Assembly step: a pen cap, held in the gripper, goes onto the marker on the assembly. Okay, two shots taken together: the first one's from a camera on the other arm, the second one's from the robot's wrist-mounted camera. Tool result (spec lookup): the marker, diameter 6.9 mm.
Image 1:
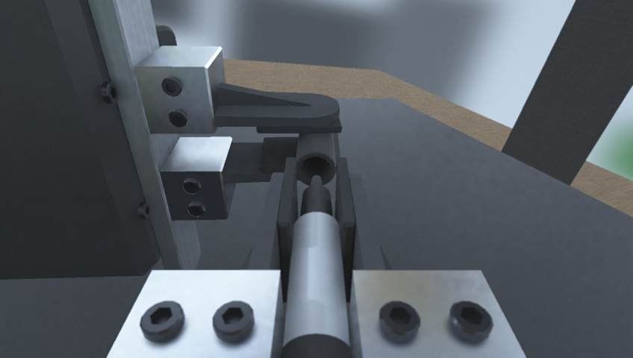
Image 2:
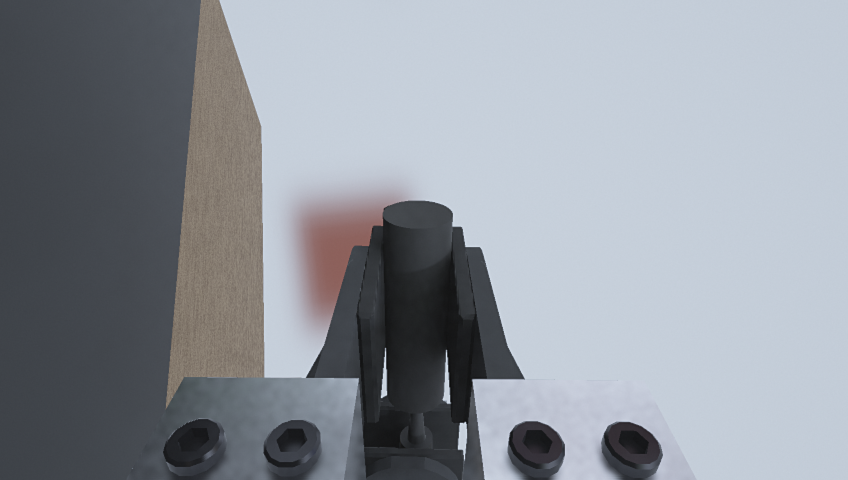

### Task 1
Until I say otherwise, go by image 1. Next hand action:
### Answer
It's lined up and straight, so push it straight on.
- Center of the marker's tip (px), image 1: [316, 178]
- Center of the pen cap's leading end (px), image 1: [315, 170]
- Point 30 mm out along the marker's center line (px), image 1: [316, 126]
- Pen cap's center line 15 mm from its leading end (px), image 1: [315, 143]
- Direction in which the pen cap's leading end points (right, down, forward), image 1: [-0.01, 0.54, -0.84]
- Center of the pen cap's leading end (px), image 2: [415, 392]
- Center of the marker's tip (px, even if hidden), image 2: [416, 409]
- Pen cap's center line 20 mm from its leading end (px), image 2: [416, 298]
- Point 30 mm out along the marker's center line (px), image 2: [419, 267]
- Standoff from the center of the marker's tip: 4.4 mm
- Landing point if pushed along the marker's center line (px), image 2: [415, 410]
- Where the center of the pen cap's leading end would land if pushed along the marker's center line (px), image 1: [315, 179]
